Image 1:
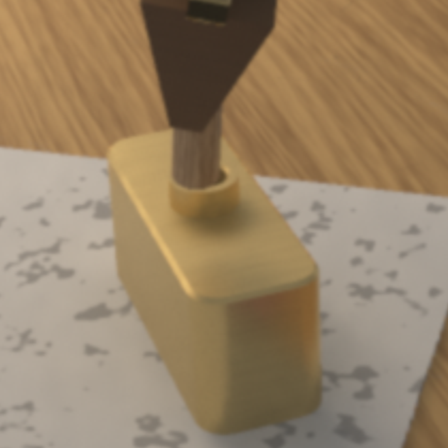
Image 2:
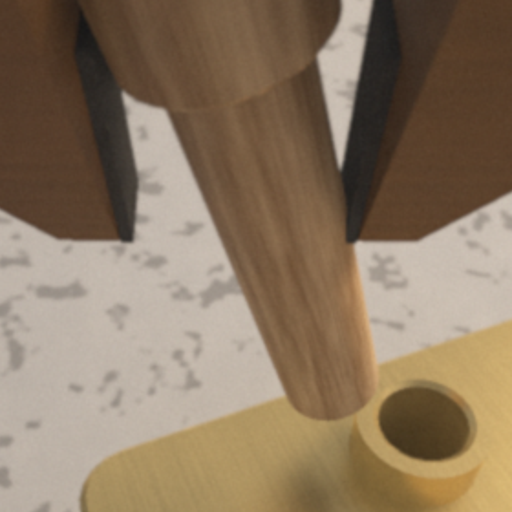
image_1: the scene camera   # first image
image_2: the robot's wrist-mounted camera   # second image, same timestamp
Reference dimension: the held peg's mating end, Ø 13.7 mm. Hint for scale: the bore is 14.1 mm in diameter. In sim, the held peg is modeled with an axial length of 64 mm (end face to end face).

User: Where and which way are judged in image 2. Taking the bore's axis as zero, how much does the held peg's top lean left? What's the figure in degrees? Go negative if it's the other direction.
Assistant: +13
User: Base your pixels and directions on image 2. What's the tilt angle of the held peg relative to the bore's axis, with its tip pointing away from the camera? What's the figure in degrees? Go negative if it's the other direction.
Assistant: +11
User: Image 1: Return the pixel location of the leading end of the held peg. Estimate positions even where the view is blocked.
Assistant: [195, 175]
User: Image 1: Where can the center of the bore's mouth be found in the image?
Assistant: [203, 174]
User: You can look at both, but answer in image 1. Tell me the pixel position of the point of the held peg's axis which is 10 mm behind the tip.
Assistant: [196, 150]
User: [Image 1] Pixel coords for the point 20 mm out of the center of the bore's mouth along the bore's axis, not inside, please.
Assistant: [199, 114]
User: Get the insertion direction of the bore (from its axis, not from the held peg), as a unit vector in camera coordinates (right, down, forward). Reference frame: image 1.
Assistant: [0.04, 0.89, 0.46]
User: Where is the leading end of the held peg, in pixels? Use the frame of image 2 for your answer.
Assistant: [331, 383]
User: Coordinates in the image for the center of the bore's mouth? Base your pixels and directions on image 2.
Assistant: [424, 419]
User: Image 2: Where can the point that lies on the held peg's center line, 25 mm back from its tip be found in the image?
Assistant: [296, 267]
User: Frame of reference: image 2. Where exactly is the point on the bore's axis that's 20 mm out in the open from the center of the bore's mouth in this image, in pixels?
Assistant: [457, 329]
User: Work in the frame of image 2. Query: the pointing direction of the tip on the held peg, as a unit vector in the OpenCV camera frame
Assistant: [0.25, 0.53, 0.81]
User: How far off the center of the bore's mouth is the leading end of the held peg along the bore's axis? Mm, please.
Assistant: 8.1 mm
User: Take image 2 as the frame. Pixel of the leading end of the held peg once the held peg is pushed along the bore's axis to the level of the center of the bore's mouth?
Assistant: [326, 416]
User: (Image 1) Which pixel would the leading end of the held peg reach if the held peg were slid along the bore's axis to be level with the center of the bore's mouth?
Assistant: [197, 200]
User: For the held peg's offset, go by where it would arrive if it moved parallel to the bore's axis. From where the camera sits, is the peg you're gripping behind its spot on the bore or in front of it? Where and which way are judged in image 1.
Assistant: In front
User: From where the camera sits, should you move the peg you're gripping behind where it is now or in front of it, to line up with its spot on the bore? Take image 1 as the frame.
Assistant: Behind
